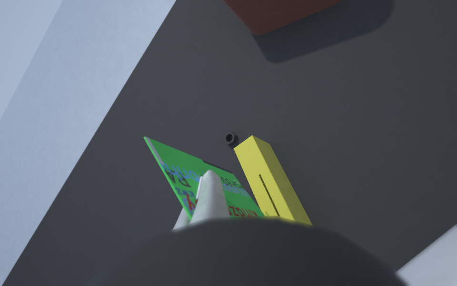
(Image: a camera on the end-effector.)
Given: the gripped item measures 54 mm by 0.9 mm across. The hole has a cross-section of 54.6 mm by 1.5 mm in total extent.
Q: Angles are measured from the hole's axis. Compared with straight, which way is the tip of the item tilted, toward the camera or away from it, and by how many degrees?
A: Away from the camera, 4.7°
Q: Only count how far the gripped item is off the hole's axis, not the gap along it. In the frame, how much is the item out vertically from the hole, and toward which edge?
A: 1 mm, toward the top edge
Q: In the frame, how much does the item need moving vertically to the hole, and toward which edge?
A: 1 mm, toward the bottom edge
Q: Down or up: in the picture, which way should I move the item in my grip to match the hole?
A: down
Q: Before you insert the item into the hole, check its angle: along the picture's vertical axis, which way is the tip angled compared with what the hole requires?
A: Down
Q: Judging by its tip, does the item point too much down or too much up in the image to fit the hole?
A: down
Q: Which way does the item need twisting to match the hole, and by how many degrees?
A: Clockwise, 14.2°
